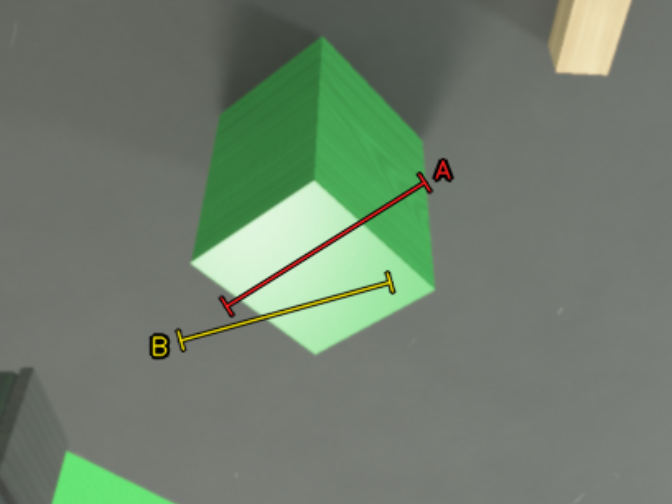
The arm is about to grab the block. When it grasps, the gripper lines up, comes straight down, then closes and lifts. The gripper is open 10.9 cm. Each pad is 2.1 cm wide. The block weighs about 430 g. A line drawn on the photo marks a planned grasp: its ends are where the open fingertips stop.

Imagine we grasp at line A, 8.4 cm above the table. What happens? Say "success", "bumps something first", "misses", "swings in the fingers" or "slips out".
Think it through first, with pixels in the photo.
Open fingertips: (226, 306) and (424, 182)
Way in: clear.
The fingers overlap it by 1.6 cm from their tips.
Width at the pads: 6.4 cm
Once gripped, the pads press on it head-on.
Weight: about 430 g
Center of mass: (318, 195), 0.2 cm horizontally from the middle of where it's gripped
The pads can hold that.
Answer: success
